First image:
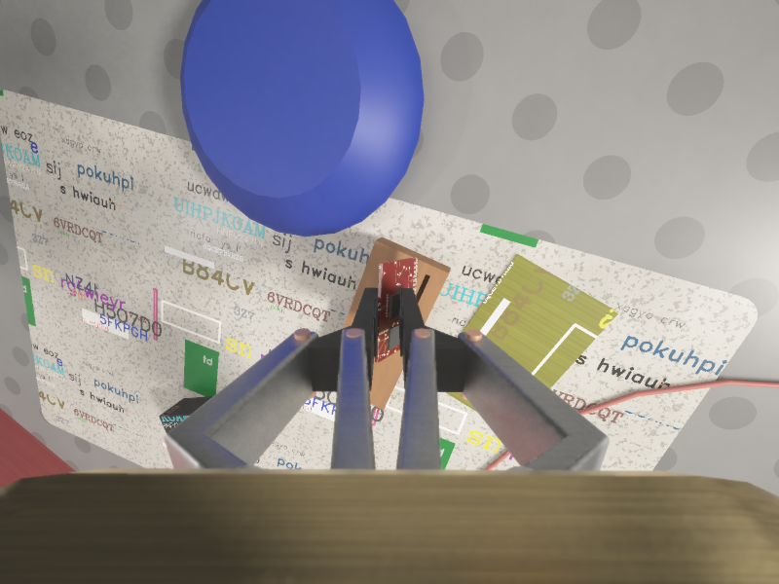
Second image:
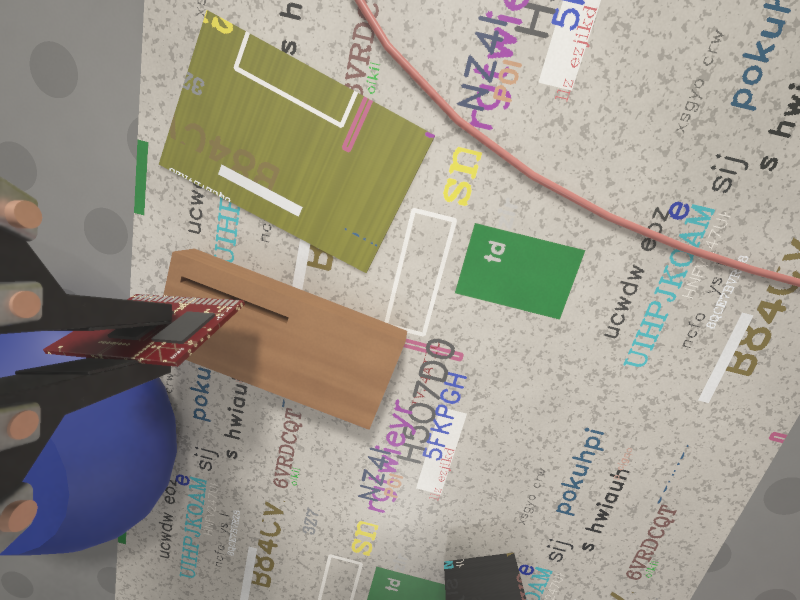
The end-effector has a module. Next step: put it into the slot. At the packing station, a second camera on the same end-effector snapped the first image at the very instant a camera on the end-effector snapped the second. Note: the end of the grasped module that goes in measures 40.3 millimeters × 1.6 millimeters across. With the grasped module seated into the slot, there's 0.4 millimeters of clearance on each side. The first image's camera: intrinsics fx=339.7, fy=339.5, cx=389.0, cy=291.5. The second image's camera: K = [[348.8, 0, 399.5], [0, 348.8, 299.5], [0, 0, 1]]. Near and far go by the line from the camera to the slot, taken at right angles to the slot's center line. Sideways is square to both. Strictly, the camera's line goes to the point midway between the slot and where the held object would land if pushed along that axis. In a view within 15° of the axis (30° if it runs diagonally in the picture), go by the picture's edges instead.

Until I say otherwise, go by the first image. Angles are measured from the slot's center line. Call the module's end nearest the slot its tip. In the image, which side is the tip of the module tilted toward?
Right
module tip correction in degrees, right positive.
-18
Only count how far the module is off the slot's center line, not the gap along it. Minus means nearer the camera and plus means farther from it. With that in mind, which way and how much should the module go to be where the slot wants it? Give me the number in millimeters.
+10 mm
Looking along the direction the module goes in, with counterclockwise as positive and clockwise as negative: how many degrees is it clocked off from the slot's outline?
21°
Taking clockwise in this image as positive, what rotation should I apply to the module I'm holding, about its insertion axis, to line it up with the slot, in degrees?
+21°
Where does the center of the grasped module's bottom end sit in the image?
[414, 300]
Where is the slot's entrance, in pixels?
[411, 310]
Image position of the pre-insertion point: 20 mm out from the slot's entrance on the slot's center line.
[403, 326]
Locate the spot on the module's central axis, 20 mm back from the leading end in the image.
[392, 308]
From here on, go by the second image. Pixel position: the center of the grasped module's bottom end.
[189, 298]
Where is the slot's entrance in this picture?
[234, 299]
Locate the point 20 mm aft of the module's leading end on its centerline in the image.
[141, 333]
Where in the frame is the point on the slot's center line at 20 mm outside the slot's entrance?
[199, 314]
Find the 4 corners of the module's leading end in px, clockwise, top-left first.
[137, 293], [243, 300], [245, 304], [138, 297]
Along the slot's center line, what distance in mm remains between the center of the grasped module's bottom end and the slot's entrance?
10 mm
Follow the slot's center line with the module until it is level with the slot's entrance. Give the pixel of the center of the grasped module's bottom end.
[208, 292]
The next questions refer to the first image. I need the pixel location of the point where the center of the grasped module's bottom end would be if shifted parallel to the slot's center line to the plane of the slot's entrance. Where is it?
[417, 293]
